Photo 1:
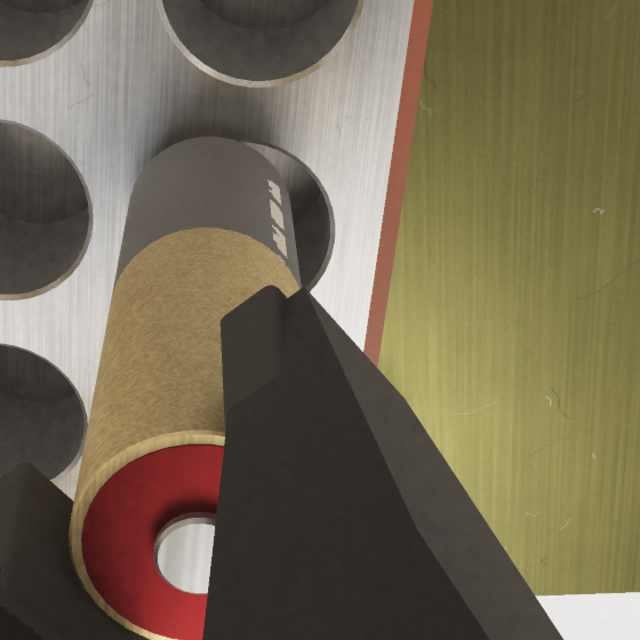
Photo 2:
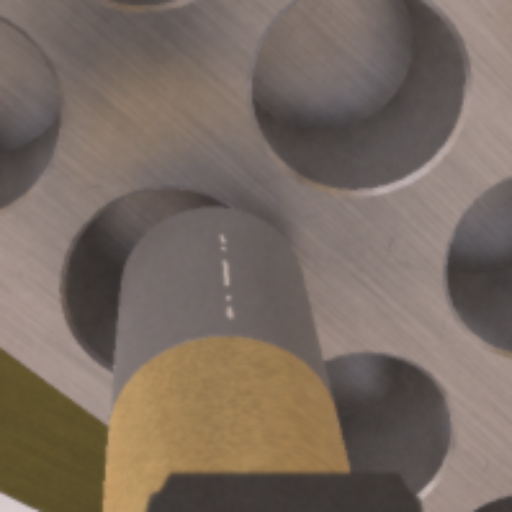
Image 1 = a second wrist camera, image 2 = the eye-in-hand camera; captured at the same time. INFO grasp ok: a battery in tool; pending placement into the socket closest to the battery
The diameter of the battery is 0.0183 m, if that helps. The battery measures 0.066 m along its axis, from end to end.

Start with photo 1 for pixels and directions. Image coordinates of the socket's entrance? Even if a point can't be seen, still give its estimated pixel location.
(238, 233)

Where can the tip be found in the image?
(209, 215)

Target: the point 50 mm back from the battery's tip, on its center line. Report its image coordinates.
(203, 438)

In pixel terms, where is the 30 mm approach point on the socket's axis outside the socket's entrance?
(225, 349)

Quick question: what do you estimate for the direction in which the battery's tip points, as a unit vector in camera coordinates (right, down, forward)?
[0.03, -0.50, 0.86]

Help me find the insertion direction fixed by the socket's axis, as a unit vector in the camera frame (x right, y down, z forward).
[0.08, -0.50, 0.86]

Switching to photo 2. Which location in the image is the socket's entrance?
(168, 289)

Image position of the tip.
(212, 291)

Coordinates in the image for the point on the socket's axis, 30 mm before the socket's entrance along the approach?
(179, 435)

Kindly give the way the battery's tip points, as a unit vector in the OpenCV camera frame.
[-0.10, -0.55, 0.83]

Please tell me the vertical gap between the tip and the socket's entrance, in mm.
2.3 mm

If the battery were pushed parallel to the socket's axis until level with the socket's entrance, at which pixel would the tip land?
(211, 282)

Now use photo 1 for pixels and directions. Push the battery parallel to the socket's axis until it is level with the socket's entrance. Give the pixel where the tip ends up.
(210, 207)

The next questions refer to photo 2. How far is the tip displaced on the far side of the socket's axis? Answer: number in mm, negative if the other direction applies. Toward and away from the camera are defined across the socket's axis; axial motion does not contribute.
-0.2

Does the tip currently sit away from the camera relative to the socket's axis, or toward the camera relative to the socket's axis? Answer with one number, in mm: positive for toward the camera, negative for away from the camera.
0.2

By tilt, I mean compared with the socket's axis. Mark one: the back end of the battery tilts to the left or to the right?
left

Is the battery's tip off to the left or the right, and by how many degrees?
The right, 2°

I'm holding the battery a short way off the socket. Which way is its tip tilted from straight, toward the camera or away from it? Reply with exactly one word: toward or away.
toward

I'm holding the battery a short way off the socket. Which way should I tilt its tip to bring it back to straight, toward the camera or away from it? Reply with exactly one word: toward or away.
away

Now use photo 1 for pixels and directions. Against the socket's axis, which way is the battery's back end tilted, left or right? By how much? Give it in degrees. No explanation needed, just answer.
Right, 3 degrees

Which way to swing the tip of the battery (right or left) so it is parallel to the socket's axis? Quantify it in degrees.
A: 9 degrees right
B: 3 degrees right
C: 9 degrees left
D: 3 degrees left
B
